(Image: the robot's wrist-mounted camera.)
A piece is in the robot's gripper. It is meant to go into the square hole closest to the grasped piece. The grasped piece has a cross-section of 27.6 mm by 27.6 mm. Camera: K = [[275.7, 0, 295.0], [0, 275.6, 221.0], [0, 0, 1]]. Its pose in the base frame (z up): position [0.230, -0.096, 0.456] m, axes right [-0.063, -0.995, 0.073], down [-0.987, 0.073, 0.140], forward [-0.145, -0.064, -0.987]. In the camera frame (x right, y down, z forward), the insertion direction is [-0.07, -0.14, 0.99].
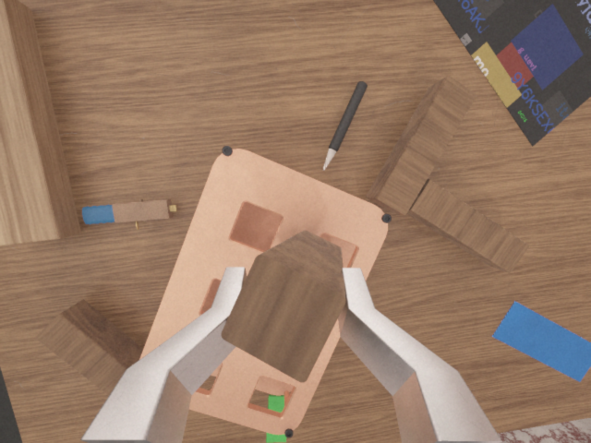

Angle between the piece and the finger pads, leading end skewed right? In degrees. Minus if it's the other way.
9
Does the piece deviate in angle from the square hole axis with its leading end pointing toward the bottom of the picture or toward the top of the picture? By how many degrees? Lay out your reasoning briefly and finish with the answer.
Leading end at [313, 257]
50 mm back along its center line: [304, 275]
If it were straight, that would be at [328, 286]
The difference has a component of 10.5 px toward the top of the picture
At about 2.05 px/mm, that's 10.5 / 2.05 = 5.1 mm
Its back end leans asin(5.1 / 50) = 6° that way, so its leading end points toward the bottom of the picture
So: down, 6 deg
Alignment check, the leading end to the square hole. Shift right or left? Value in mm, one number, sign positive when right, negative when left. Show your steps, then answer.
Leading end at [313, 257], square hole at [332, 258]
Gap along the axis ≈ 15.1 mm
Pushed straight in, it lands at [310, 251]
Its miss has a component of 22.2 px left
Scale that way ≈ 1.41 px/mm
Offset = 22.2 / 1.41 = 15.7 mm
So: 15.7
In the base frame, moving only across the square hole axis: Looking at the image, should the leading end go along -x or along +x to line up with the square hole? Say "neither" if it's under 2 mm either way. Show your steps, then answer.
Move right ≈ 15.8 mm, along [-0.06, -1.00, 0.00]
Move toward the bottom of the picture ≈ 5.1 mm, along [-1.00, 0.06, 0.00]
x: 15.8 × -0.06 + 5.1 × -1.0 = -6.0 mm
So: -x
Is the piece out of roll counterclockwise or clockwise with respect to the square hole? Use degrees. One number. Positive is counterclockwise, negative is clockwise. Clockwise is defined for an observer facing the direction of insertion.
-2
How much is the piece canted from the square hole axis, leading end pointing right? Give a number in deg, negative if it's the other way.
13
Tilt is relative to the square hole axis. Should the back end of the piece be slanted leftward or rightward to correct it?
It should be slanted rightward.
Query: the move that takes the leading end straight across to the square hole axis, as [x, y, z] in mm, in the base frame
[-6.1, -15.5, 0.0]
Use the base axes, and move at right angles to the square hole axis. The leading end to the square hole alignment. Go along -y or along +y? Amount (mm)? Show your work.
Move right ≈ 15.8 mm, along [-0.06, -1.00, 0.00]
Move toward the bottom of the picture ≈ 5.1 mm, along [-1.00, 0.06, 0.00]
y: 15.8 × -1.0 + 5.1 × 0.06 = -15.5 mm
So: -y, 15.5 mm
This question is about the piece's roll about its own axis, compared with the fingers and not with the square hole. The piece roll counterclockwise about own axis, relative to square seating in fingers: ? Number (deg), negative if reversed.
-25
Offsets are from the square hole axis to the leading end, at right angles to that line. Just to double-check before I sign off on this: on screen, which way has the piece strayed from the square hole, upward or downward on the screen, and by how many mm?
Upward, 5.1 mm
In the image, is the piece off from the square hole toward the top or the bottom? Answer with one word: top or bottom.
top
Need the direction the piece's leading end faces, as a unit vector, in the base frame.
[-0.12, -0.22, -0.97]
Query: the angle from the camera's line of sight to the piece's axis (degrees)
11 deg
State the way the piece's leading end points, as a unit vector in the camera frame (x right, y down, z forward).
[0.15, -0.04, 0.99]
